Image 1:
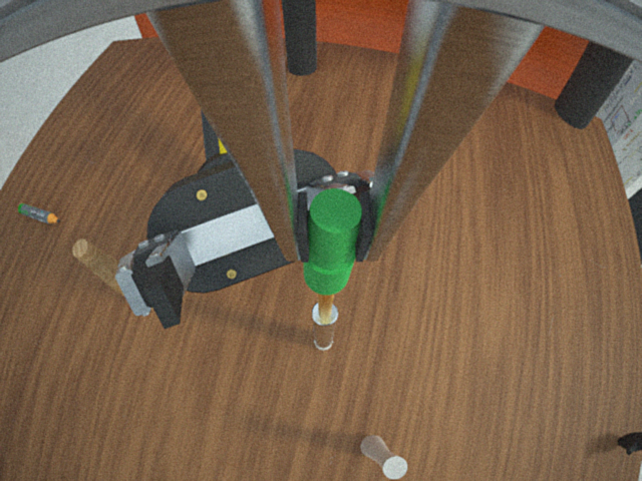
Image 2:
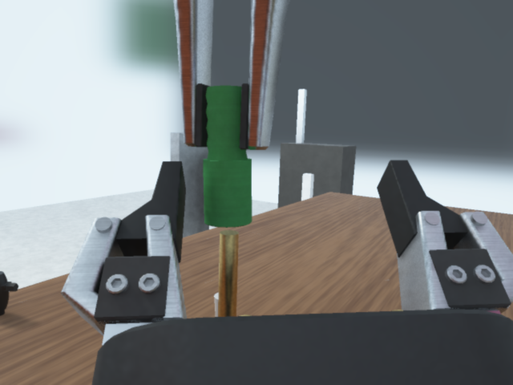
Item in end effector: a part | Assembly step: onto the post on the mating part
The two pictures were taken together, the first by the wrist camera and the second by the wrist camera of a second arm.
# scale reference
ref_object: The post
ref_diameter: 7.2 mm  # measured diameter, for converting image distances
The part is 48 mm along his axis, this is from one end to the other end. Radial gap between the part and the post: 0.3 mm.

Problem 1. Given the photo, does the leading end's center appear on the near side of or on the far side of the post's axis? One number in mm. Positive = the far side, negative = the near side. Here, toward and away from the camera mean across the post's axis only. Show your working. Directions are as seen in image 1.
Image 1: leading end at (326, 273), post at (326, 280)
Image 2: leading end at (228, 222), post at (229, 232)
Let g be the gap along the axis, d the offset away from image 1's camera, and s the offset to the right in image 1
s ≈ -0.1 mm
In image 1 it looks 2.6 mm out along the axis: 0.32 g + 0.95 d = 2.6
In image 2 it looks 3.9 mm out along the axis: 0.96 g - 0.24 d + 0.11 s = 3.9
Solving: g = 4.4 mm, d = 1.3 mm
Answer: 1.3
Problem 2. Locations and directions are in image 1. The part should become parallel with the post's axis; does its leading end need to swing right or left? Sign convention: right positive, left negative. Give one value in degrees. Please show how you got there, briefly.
Leading end at (326, 273)
30 mm back along its center line: (331, 240)
If it were straight, that would be at (327, 240)
The difference has a component of 3.7 px right
At about 3.26 px/mm, that's 3.7 / 3.26 = 1.1 mm
Its back end leans asin(1.1 / 30) = 2° that way, so its leading end points left
Answer: 2
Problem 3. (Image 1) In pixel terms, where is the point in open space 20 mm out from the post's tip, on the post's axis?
(327, 261)
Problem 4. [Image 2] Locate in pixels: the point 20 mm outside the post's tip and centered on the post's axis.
(230, 179)
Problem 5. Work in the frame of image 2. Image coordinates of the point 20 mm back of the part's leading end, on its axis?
(227, 168)
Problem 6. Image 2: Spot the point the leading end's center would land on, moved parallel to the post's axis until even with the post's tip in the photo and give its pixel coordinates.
(227, 233)
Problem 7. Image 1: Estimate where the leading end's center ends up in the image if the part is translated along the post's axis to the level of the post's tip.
(326, 277)
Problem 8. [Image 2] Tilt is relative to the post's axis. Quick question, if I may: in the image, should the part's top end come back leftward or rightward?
It should come back 2° rightward.
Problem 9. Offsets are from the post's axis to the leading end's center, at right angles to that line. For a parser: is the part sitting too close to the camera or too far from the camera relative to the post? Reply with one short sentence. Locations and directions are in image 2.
It is too close to the camera.
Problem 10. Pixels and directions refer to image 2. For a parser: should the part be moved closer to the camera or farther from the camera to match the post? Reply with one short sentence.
It should be moved farther from the camera.
